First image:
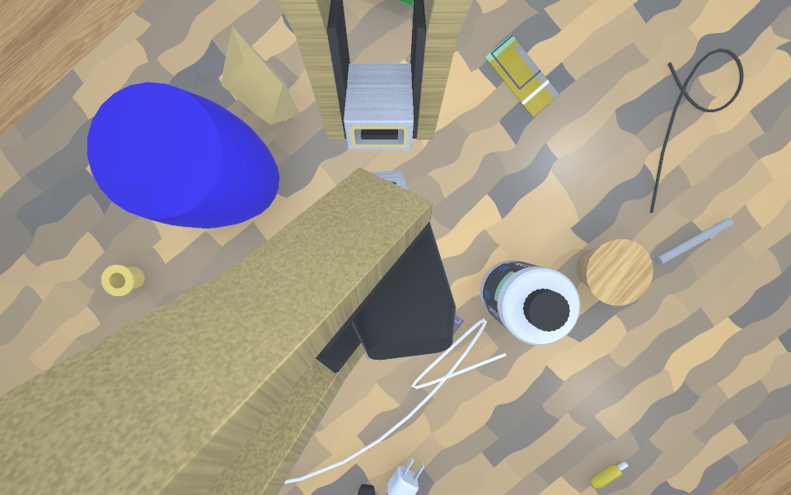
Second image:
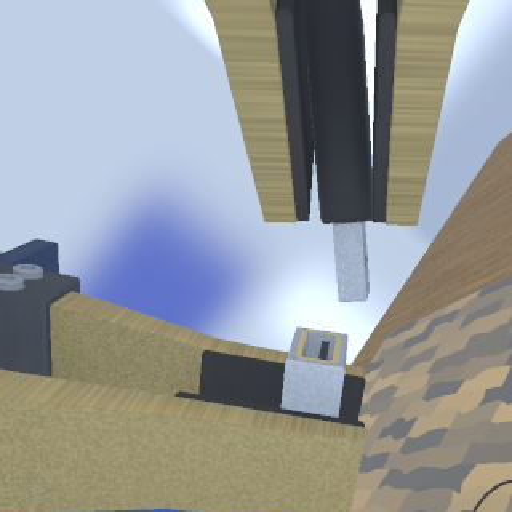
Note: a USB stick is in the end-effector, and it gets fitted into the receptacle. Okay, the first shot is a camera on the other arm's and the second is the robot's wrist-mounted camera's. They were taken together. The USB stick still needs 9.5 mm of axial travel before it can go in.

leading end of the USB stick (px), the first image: (378, 178)
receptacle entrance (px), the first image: (379, 136)
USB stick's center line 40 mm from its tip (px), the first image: (404, 315)
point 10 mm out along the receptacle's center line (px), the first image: (378, 166)
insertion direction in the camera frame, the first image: [-0.01, -0.88, 0.47]
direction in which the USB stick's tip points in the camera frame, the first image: [-0.14, -0.75, 0.64]
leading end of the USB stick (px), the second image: (355, 296)
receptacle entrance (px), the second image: (319, 345)
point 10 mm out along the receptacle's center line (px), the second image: (326, 289)
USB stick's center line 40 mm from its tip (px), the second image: (334, 18)
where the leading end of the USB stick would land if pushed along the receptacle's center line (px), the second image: (347, 350)
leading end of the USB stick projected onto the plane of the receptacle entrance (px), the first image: (379, 150)

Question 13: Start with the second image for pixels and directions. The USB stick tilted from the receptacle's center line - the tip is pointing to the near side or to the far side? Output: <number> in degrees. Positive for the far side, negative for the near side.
-8

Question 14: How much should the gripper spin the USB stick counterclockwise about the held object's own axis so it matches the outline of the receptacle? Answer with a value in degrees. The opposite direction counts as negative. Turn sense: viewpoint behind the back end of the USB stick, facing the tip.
2

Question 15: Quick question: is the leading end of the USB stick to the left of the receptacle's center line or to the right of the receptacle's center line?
right

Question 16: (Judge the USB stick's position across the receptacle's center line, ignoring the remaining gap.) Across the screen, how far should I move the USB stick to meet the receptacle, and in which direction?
4.8 mm to the left

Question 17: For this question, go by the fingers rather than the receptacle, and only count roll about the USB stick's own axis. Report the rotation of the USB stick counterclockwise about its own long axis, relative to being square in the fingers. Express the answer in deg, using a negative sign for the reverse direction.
-3

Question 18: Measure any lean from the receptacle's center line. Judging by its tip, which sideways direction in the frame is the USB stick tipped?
Right

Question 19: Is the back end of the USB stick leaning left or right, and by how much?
Left, 12°
